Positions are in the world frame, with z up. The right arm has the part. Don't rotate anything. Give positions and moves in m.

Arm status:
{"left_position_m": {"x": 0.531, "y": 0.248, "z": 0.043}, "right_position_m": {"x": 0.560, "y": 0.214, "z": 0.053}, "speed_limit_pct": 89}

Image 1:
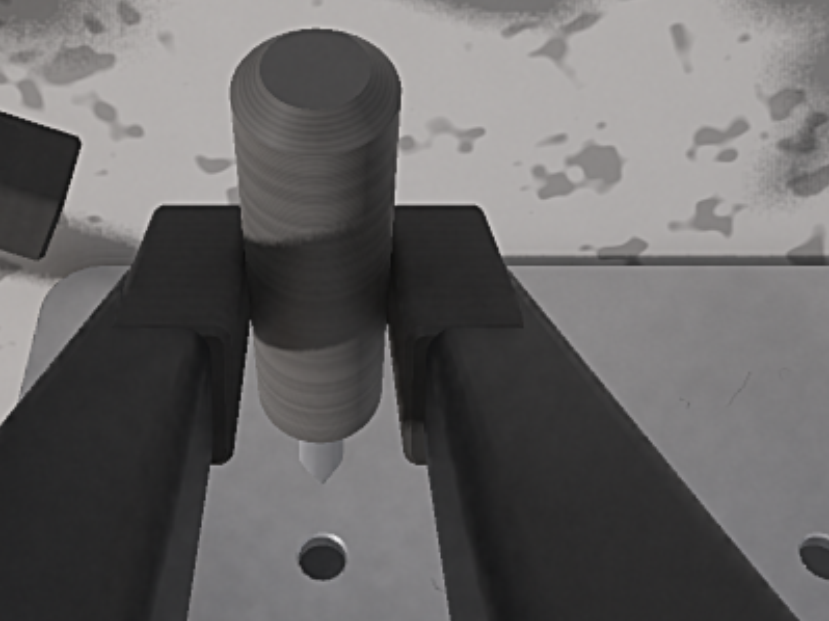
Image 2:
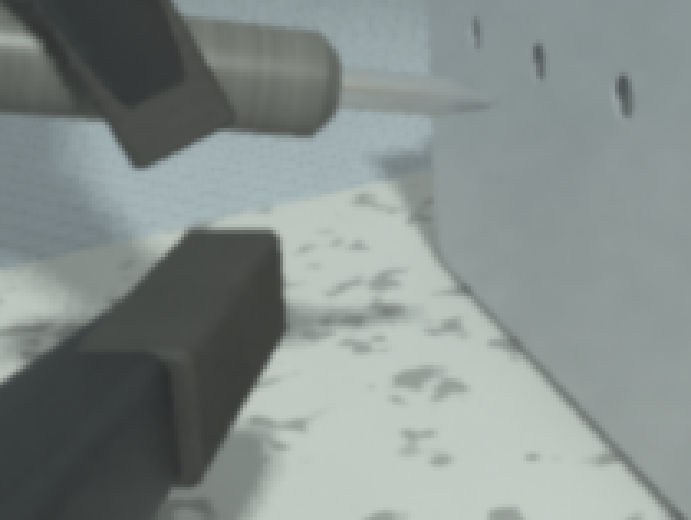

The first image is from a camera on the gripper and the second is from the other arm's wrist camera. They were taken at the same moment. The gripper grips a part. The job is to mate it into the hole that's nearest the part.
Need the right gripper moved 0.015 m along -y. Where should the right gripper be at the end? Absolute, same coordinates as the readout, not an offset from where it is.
{"x": 0.560, "y": 0.199, "z": 0.053}
